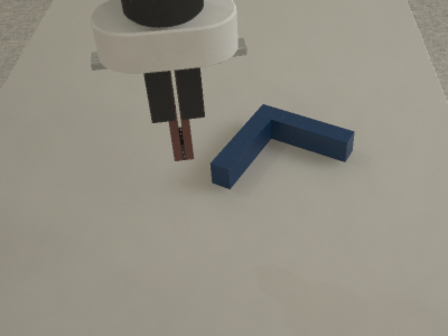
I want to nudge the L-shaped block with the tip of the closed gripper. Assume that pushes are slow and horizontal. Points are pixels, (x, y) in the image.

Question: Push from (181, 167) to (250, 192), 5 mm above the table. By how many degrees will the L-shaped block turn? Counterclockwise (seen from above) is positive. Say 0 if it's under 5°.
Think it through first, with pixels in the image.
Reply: In the image, it goes mostly right.
The center of mass is at (276, 140). Projected to the push's height, it's at (276, 146).
The push's line passes below the center of mass.
Pushing right, below the center of mass, turns it counterclockwise.
Answer: 30
